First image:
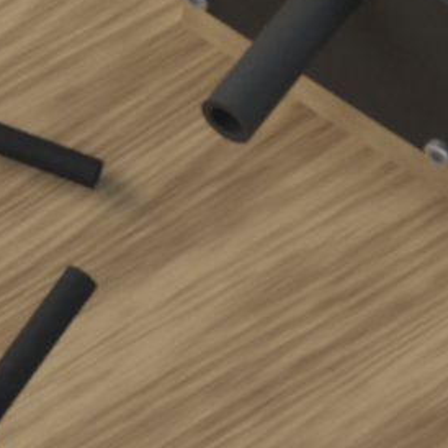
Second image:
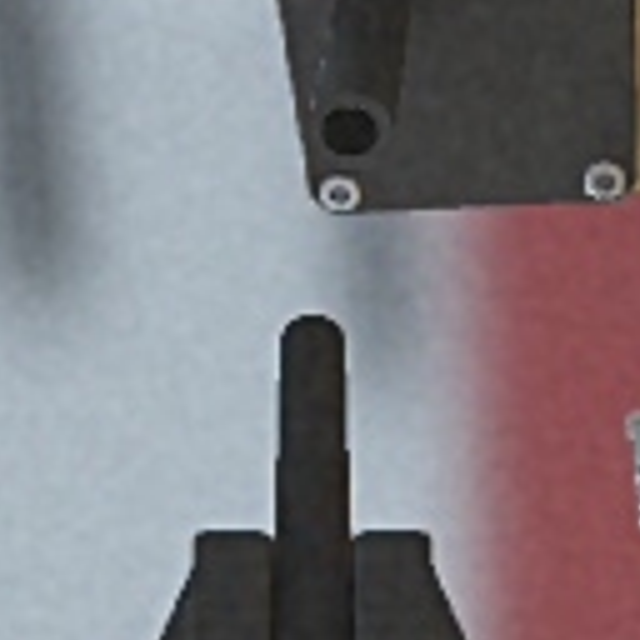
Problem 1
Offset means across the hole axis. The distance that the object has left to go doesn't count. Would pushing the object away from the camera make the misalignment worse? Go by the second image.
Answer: Yes

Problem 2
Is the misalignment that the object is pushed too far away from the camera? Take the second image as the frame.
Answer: Yes

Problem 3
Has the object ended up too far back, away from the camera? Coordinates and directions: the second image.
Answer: Yes

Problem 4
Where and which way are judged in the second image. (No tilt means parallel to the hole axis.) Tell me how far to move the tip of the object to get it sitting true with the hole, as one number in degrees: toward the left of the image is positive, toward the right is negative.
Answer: -6°

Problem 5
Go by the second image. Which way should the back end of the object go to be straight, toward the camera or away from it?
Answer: Away from the camera, by 3°.
